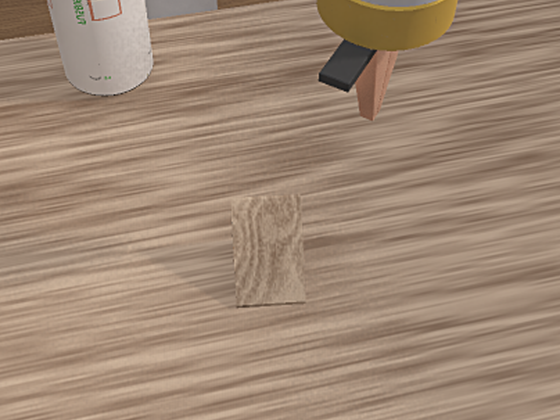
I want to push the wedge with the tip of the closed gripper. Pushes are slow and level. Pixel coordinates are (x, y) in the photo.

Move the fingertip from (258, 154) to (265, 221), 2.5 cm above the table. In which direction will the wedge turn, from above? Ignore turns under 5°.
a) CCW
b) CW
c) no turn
c
